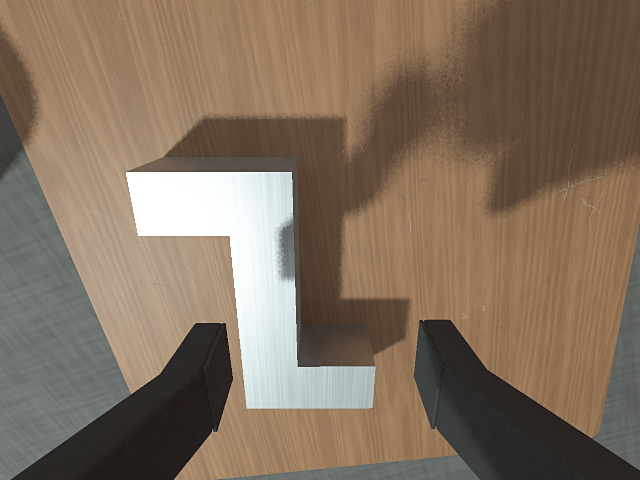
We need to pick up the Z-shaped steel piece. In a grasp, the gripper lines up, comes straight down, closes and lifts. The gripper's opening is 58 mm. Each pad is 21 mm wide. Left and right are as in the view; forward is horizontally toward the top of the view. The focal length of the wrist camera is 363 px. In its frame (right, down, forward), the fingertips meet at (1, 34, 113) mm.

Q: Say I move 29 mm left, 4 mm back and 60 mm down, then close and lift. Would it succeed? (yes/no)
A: yes

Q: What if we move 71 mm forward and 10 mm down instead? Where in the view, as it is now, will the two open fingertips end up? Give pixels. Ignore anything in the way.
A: (214, 109) and (432, 105)

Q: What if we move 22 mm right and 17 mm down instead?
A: (301, 320) and (465, 317)

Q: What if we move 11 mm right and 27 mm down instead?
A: (274, 305) and (427, 303)

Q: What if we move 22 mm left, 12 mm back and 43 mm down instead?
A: (204, 309) and (338, 307)

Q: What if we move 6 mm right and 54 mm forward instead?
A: (233, 181) and (459, 177)

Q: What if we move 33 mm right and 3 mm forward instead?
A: (334, 343) and (523, 340)

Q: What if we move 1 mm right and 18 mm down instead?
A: (243, 318) and (405, 316)
